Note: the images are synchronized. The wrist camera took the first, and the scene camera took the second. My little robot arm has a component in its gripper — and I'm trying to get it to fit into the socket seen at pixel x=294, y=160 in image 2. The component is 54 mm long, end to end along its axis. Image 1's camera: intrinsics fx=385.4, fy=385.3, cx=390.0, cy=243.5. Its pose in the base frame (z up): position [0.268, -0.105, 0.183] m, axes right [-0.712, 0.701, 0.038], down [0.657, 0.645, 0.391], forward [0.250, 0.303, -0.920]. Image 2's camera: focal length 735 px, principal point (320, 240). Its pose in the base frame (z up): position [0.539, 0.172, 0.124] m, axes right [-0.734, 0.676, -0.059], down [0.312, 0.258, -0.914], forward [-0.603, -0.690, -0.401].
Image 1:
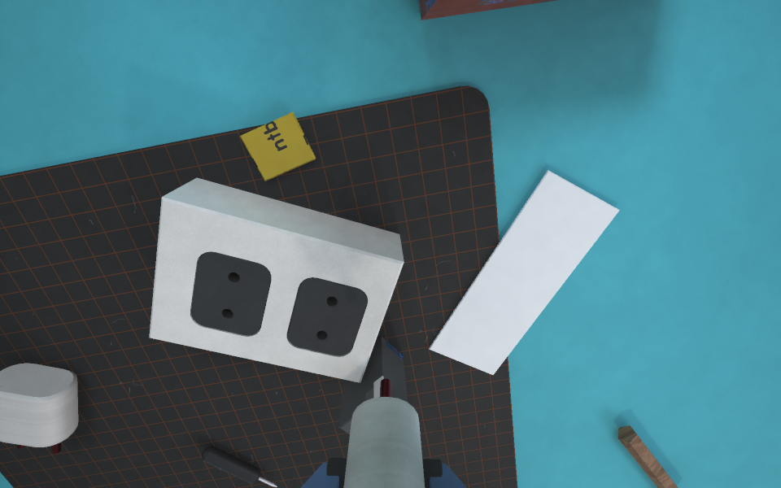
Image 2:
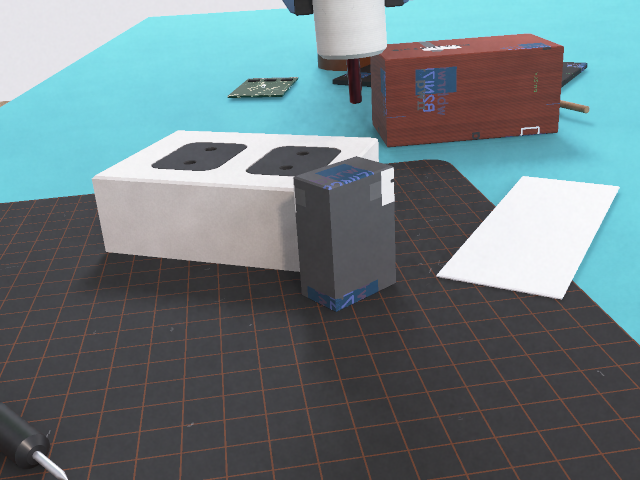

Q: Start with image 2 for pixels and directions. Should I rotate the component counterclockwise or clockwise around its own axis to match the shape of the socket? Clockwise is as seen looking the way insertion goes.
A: clockwise

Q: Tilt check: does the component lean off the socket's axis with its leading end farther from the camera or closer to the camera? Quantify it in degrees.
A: closer, 1.0 deg

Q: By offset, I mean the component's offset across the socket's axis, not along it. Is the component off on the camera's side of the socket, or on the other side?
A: the camera's side

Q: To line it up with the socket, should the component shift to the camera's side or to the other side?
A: the other side

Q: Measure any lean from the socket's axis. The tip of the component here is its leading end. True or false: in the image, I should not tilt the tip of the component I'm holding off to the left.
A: False

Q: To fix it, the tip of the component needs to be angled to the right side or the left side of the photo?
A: It needs to be angled to the left side.
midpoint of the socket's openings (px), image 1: (326, 319)
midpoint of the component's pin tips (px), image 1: (385, 400)
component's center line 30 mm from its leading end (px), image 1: (384, 467)
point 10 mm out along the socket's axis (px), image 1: (323, 332)
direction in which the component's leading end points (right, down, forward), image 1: [0.00, -0.38, 0.93]
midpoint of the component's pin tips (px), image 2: (356, 97)
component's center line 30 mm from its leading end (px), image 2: (349, 11)
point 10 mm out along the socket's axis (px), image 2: (292, 136)
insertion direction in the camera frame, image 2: [0.06, 0.91, 0.40]
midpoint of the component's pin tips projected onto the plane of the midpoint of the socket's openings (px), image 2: (359, 173)
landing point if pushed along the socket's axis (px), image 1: (383, 353)

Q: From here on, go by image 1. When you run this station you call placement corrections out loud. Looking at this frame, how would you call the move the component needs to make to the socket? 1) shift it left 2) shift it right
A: 1
